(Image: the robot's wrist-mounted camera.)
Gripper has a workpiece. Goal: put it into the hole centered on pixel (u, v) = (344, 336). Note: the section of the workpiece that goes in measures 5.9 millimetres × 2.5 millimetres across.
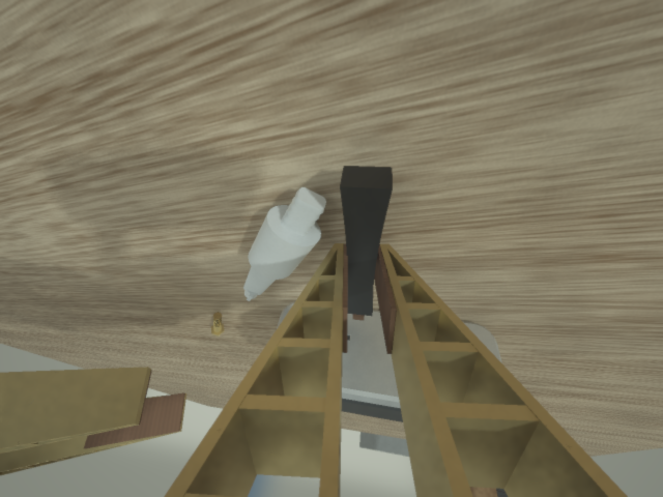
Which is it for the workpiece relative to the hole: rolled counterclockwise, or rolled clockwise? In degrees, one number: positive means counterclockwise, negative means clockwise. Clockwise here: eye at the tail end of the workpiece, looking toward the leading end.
1

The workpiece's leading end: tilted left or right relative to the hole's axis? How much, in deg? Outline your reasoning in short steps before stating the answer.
Leading end at [358, 317]
50 mm back along its center line: [361, 262]
If it were straight, that would be at [363, 262]
The difference has a component of 2.0 px left
At about 2.72 px/mm, that's 2.0 / 2.72 = 0.7 mm
Its tail end leans asin(0.7 / 50) = 1° that way, so its leading end points right
=> 1° right

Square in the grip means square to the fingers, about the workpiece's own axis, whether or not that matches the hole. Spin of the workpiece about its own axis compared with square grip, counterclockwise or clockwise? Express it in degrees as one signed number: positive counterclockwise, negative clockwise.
-6

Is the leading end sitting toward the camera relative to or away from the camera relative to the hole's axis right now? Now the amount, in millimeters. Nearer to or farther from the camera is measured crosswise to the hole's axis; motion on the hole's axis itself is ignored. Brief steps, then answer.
Leading end at [358, 317], hole at [344, 336]
Gap along the axis ≈ 8.5 mm
Pushed straight in, it lands at [357, 324]
Its miss has a component of 13.6 px away from the camera
Scale that way ≈ 1.86 px/mm
Offset = 13.6 / 1.86 = 7.3 mm
=> 7.3 mm away

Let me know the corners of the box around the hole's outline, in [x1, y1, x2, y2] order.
[338, 333, 350, 340]

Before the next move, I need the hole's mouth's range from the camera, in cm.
14.6 cm

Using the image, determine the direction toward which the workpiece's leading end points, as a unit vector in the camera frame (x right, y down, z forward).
[0.05, 0.65, 0.76]

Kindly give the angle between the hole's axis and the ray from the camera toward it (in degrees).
19

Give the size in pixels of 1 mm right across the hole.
1.9

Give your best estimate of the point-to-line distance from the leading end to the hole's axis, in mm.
10.1
